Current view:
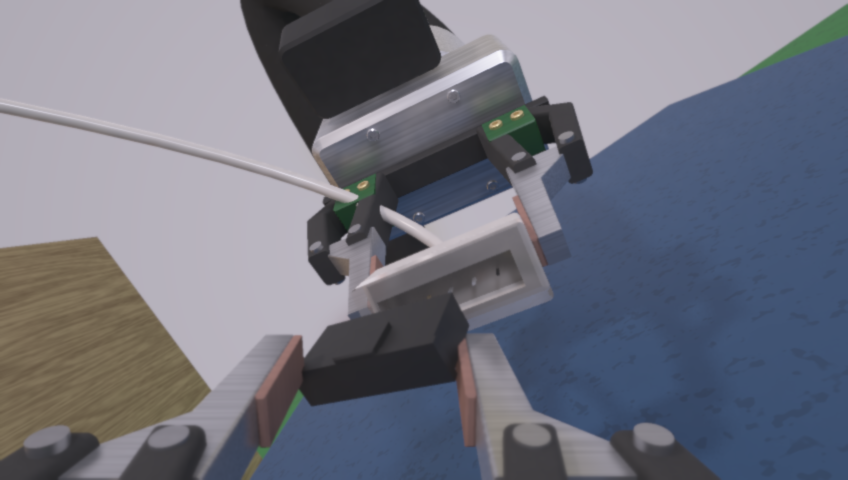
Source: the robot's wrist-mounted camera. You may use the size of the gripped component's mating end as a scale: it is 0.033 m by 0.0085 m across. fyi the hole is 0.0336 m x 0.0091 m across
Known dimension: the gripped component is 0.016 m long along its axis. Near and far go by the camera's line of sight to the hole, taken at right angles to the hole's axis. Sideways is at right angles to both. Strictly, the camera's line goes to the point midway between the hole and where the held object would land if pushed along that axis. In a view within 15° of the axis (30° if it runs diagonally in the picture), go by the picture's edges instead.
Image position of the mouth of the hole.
(449, 294)
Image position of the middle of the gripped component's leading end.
(394, 324)
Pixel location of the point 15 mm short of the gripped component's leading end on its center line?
(368, 372)
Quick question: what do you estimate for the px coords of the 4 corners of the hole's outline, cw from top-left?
(377, 302), (509, 249), (525, 286), (392, 337)
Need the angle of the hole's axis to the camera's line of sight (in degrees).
16 degrees
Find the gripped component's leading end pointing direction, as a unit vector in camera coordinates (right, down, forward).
[0.29, -0.47, 0.84]
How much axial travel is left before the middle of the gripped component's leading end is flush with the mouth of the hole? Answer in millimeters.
8.2 mm
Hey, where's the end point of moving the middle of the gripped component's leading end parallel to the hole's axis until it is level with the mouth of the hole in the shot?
(402, 313)
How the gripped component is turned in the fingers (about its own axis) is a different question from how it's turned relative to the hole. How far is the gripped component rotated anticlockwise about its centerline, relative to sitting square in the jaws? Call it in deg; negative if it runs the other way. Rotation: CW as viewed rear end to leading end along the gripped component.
28
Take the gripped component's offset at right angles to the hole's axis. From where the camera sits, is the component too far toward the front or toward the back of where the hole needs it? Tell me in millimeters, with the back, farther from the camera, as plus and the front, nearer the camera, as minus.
+9.4 mm
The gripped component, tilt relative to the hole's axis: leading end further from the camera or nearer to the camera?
Nearer
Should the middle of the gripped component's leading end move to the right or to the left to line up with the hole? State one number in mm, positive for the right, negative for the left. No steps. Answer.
7.9
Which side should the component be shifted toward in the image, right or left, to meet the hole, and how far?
Right, 7.9 mm
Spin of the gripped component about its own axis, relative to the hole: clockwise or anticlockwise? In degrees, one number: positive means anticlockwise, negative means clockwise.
0
